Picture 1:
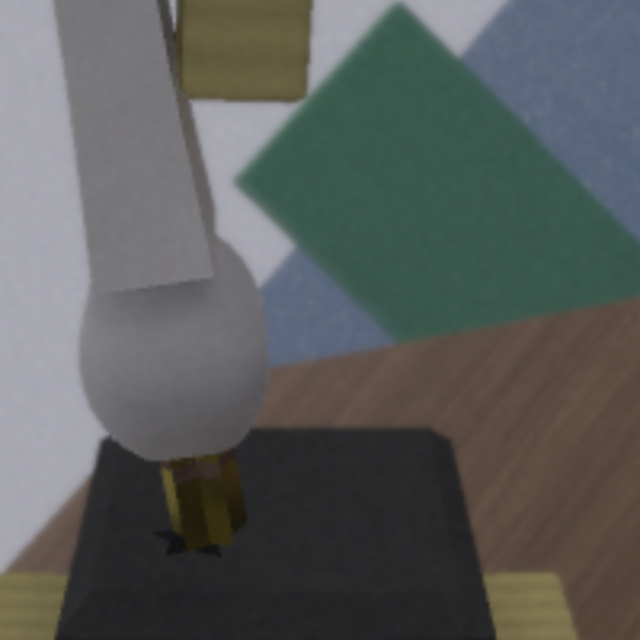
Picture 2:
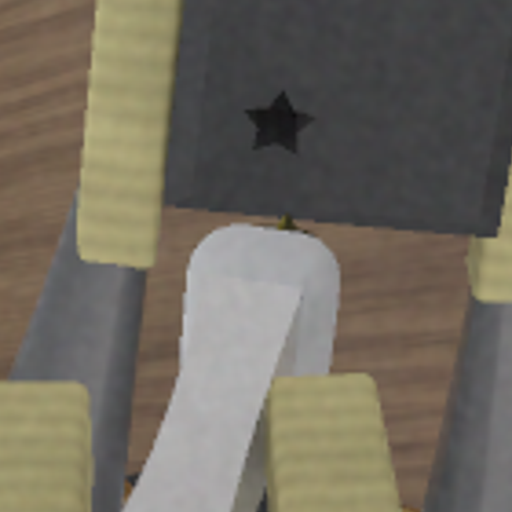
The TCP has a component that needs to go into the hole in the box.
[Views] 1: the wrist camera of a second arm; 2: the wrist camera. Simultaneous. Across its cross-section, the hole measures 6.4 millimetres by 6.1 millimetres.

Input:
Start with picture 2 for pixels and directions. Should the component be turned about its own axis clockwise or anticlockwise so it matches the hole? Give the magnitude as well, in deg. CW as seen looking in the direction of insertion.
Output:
2 deg clockwise
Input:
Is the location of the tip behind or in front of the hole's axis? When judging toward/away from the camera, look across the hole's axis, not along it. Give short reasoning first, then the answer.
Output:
Picture 2: tip at (285, 237), hole at (278, 124)
Picture 1: tip at (211, 534), hole at (194, 538)
Let g be the gap along the axis, d the offset away from picture 2's camera, and s the offset to the right in picture 2
s ≈ 0.4 mm
In picture 2 it looks 9.8 mm out along the axis: 0.41 g + 0.91 d = 9.8
In picture 1 it looks 0.3 mm out along the axis: 0.88 g - 0.47 d + 0.04 s = 0.3
Solving: g = 4.9 mm, d = 8.6 mm
Final answer: behind
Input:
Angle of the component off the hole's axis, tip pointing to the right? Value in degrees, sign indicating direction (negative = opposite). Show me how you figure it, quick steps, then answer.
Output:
Tip at (285, 237)
30 mm back along its center line: (225, 421)
If it were straight, that would be at (288, 428)
The difference has a component of 62.9 px to the left
At about 13.92 px/mm, that's 62.9 / 13.92 = 4.5 mm
Its tail end leans asin(4.5 / 30) = 9° that way, so its tip points to the right
Final answer: 9
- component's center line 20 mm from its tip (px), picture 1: (159, 261)
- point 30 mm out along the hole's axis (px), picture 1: (187, 146)
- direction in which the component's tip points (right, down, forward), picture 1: [0.15, 0.97, 0.21]
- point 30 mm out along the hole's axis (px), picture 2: (280, 293)
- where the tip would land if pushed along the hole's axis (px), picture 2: (285, 212)
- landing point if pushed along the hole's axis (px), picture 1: (212, 595)
